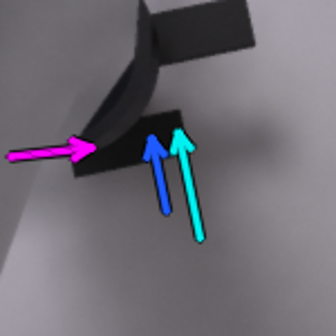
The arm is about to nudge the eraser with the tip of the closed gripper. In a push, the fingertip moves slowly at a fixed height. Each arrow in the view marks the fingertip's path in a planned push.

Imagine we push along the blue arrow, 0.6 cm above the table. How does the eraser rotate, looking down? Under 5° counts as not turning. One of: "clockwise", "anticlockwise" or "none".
anticlockwise
